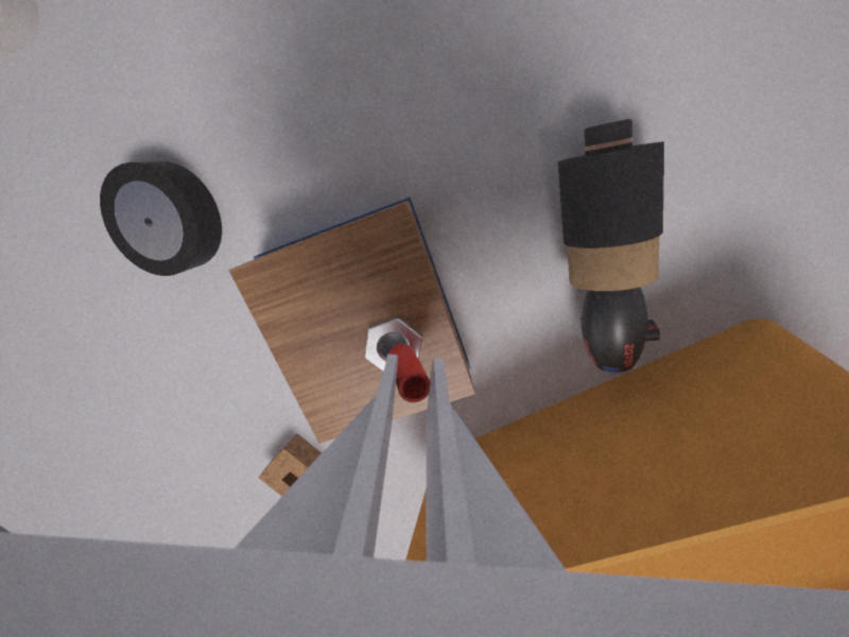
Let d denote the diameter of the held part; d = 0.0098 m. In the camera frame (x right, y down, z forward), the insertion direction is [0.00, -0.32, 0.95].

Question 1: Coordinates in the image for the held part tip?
(402, 357)
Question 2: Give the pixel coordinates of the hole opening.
(393, 348)
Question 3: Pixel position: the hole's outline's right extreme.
(407, 350)
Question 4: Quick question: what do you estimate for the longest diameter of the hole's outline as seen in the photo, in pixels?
29 px
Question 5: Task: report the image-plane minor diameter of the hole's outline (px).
26 px
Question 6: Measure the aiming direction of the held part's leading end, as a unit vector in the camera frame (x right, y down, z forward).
[-0.19, -0.26, 0.95]
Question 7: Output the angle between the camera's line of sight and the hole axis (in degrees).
22 deg
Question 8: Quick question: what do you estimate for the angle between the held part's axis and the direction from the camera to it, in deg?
21 deg
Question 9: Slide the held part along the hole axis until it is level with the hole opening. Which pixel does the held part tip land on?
(402, 355)
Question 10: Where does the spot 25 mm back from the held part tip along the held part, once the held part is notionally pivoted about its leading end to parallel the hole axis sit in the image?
(397, 390)
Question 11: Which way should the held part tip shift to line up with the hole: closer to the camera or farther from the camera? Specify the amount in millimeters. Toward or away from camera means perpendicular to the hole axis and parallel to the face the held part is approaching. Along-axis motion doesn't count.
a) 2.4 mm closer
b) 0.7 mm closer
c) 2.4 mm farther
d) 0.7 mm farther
a
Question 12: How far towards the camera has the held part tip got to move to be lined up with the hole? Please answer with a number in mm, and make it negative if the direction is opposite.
+2.4
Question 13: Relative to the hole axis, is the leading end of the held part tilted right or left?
left
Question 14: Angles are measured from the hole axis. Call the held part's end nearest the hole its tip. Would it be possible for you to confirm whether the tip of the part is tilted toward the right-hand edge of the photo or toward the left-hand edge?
It is tilted toward the left-hand edge.
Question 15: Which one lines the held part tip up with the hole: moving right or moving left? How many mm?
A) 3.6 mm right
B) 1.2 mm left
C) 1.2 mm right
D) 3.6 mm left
D
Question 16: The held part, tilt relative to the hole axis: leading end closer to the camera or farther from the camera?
farther
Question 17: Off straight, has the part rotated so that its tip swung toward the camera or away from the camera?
Away from the camera
